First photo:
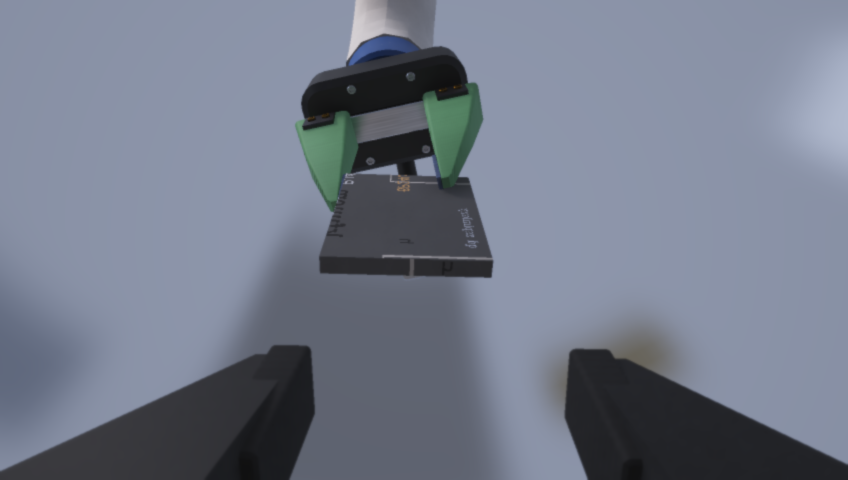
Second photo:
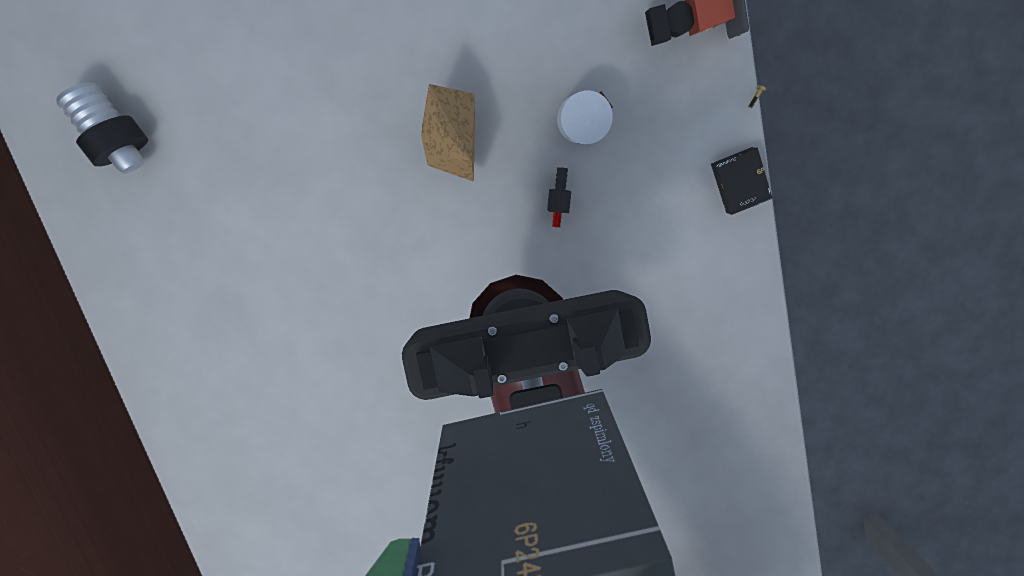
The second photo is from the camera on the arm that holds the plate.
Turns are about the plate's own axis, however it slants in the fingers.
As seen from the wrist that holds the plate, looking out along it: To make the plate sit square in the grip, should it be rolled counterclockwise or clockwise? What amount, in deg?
14° clockwise
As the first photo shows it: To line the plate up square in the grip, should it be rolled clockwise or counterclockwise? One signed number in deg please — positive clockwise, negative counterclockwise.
-14
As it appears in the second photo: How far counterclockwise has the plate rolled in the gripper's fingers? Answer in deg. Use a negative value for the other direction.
14
